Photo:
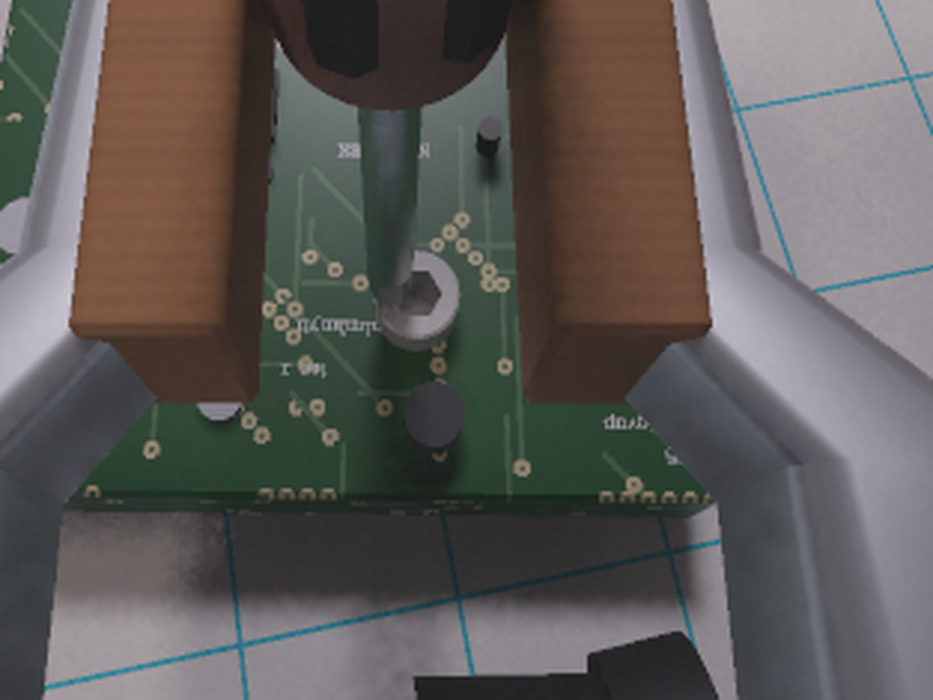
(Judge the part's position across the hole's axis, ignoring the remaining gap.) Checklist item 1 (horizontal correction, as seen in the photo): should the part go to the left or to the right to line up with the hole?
Right
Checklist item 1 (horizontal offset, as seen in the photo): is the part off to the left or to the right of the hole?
Left
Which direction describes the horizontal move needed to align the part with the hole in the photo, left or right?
Right
